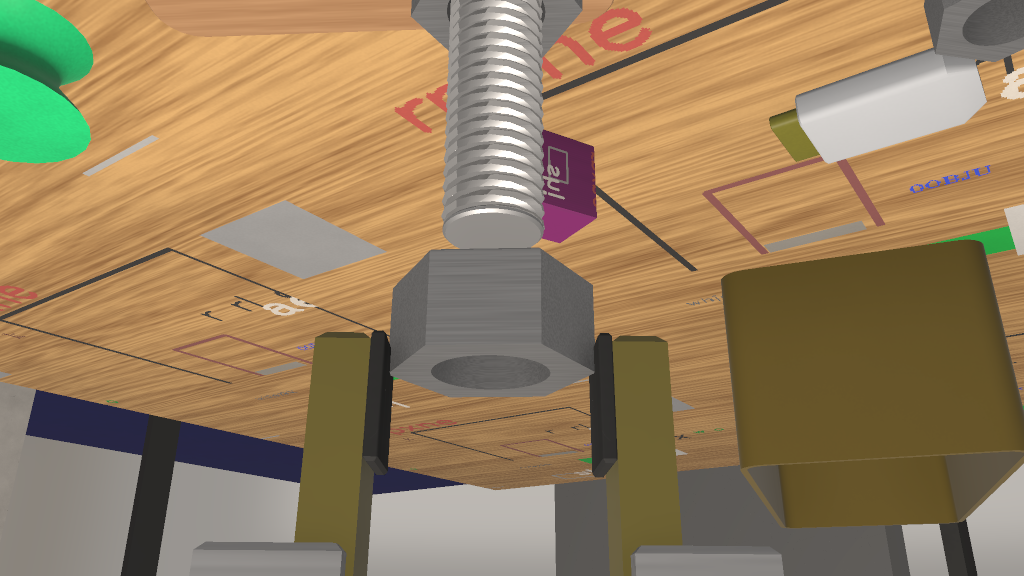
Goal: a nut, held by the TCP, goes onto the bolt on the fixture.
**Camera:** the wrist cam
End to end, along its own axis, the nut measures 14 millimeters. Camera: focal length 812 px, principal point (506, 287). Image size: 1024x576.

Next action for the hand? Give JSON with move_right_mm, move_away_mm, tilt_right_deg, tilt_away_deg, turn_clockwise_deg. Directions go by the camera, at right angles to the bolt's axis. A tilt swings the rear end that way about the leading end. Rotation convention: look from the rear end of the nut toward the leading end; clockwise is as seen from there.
{"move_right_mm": 0.0, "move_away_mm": 0.0, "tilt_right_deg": 0, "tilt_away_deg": 0, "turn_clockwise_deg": 0}

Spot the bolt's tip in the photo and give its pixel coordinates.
(493, 234)

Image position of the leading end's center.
(492, 284)

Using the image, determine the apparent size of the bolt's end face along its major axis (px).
95 px

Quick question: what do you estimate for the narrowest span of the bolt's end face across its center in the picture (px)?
42 px

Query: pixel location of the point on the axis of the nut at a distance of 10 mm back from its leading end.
(491, 349)

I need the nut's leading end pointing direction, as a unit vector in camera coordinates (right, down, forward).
[0.01, -0.92, 0.38]

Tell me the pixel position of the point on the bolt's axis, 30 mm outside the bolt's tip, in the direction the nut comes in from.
(490, 430)

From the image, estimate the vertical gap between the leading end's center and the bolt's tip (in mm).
8.2 mm

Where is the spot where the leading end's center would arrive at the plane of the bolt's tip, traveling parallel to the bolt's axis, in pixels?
(492, 234)
